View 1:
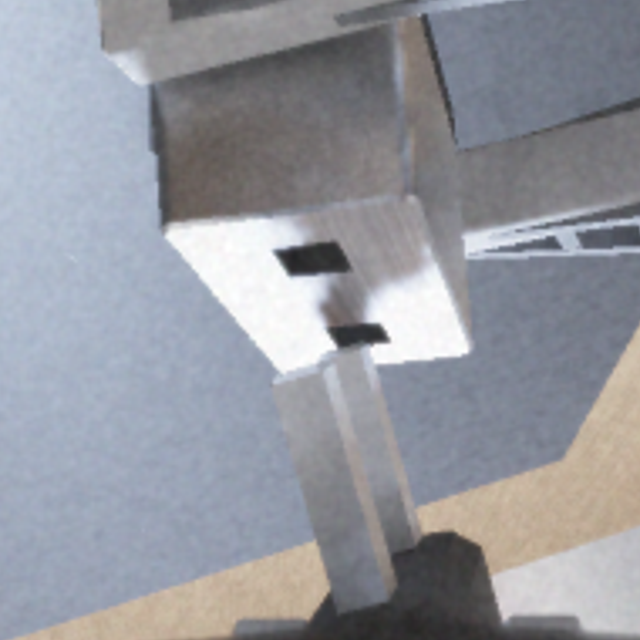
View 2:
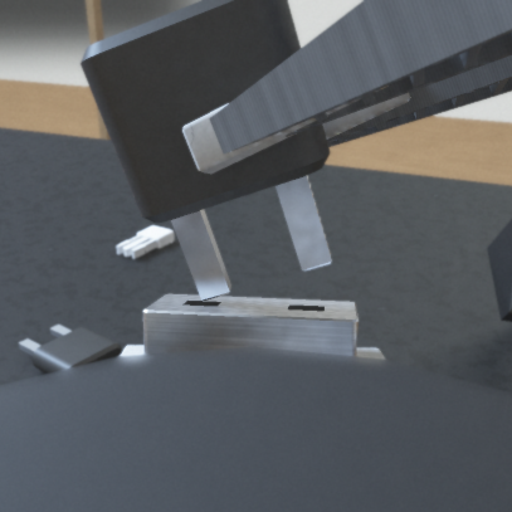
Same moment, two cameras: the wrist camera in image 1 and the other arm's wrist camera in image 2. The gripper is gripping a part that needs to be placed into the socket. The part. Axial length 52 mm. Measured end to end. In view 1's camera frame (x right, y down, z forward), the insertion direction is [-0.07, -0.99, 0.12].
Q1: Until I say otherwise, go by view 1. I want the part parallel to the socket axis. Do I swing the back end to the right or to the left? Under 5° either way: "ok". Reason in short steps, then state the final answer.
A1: Tip at [322, 356]
20 mm back along its center line: [390, 590]
If it were straight, that would be at [340, 601]
The difference has a component of 50.7 px to the right
At about 12.3 px/mm, that's 50.7 / 12.3 = 4.1 mm
Its back end leans asin(4.1 / 20) = 12° that way, so its tip points to the left
Answer: left

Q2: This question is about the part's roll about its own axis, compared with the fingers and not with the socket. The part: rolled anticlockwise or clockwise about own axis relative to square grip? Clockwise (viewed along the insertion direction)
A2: anticlockwise

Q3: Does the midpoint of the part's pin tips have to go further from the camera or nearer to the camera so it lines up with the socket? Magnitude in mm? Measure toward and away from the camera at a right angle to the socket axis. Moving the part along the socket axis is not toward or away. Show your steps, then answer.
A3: View 1: tip at [322, 356], socket at [337, 301]
View 2: tip at [266, 280], socket at [253, 305]
Let g be the gap along the axis, d the offset away from view 1's camera, and s the offset to the right in view 1
s ≈ -1.5 mm
In view 1 it looks 4.3 mm out along the axis: 0.96 g + 0.29 d = 4.3
In view 2 it looks 2.6 mm across the axis (right is positive): -0.96 d - 0.28 s = 2.6
Solving: g = 5.2 mm, d = -2.3 mm
Answer: further, 2.3 mm

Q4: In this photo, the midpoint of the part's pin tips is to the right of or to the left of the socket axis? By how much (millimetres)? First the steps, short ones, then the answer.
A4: Tip at [322, 356], socket at [337, 301]
Gap along the axis ≈ 5.3 mm
Pushed straight in, it lands at [318, 294]
Its miss has a component of 18.7 px to the left
Scale that way ≈ 12.19 px/mm
Offset = 18.7 / 12.19 = 1.5 mm
Answer: left, 1.5 mm

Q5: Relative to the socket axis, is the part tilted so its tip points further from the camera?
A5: no

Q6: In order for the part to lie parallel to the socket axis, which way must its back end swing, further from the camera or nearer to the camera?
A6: nearer
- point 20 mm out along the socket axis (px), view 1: [355, 539]
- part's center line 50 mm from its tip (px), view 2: [180, 28]
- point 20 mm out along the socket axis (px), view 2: [255, 208]
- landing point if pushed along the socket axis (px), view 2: [266, 305]

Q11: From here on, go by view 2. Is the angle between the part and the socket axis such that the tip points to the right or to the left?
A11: right

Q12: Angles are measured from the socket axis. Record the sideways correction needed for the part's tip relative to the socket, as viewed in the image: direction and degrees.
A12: Left, 20°
